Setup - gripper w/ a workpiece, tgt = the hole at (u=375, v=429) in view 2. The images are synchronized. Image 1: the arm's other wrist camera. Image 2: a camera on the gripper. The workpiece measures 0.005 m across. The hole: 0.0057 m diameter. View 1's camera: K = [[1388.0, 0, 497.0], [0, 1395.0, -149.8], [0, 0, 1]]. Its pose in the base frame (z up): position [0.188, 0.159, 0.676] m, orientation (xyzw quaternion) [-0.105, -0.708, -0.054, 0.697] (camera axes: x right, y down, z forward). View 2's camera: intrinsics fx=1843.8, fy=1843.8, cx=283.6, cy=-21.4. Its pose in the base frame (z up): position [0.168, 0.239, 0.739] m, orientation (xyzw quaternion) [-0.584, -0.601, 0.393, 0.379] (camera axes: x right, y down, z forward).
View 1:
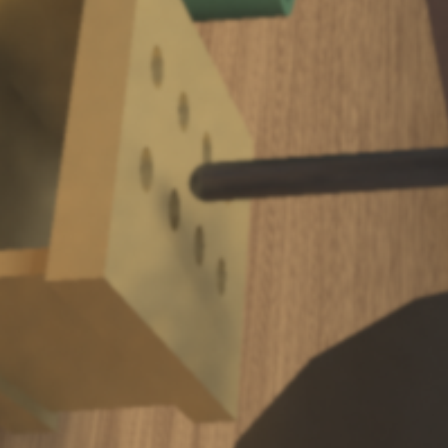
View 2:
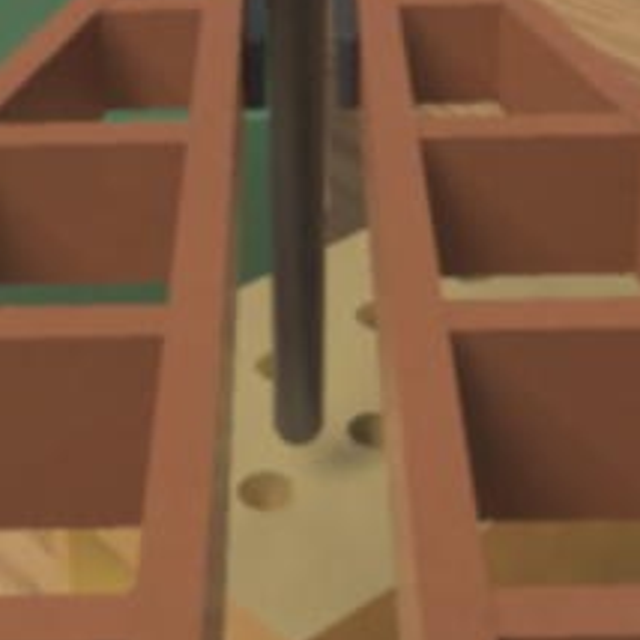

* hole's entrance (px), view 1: (174,210)
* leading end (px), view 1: (189,183)
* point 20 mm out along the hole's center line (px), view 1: (324,200)
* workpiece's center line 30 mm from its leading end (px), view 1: (426,168)
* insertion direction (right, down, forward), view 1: [-1.00, 0.07, 0.02]
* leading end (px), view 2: (298,440)
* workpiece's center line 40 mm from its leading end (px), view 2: (298,57)
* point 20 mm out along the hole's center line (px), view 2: (379,256)
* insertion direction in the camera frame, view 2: [0.00, 0.91, 0.40]
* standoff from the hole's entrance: 4.6 mm
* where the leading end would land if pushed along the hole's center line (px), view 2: (298,480)
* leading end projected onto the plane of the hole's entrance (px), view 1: (152,185)
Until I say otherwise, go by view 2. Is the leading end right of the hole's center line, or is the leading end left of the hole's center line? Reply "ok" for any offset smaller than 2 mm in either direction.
left
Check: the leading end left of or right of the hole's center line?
left
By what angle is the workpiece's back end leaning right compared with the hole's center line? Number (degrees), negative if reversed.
0.0
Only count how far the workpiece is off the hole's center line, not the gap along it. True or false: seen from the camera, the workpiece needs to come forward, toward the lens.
False
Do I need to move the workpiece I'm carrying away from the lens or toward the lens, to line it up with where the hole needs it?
I need to move it away from the lens.
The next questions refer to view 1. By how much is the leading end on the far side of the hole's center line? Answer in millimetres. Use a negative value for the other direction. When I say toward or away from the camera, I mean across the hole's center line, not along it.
-10.2
